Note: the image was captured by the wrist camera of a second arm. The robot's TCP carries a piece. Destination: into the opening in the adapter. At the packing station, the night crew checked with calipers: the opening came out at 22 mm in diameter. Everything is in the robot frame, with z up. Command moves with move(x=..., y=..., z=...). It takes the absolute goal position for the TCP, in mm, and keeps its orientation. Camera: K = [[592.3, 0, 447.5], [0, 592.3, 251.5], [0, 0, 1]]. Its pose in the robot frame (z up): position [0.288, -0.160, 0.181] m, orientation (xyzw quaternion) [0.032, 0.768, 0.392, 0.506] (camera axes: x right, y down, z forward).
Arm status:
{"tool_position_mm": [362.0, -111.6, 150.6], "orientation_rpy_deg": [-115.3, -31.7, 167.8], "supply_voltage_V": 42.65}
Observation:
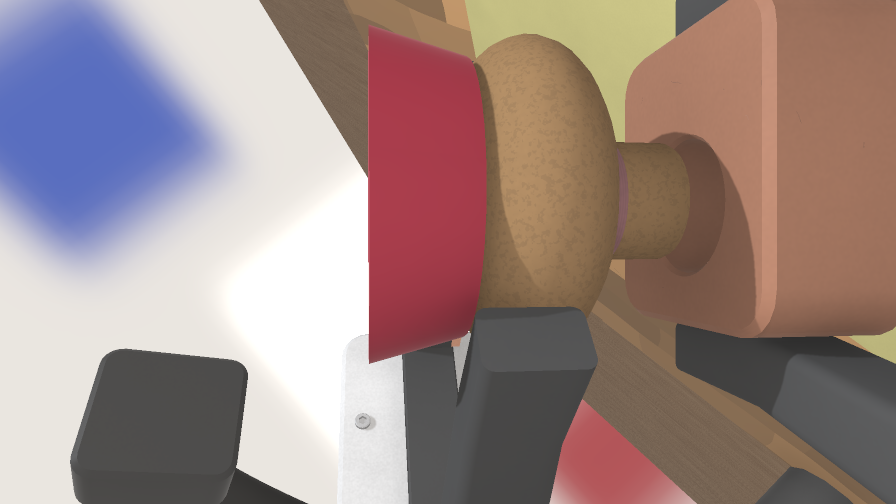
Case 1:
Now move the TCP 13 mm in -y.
move(x=362.0, y=-124.6, z=150.6)
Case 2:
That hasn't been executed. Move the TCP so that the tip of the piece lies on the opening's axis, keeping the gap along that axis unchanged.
move(x=360.2, y=-111.9, z=151.3)
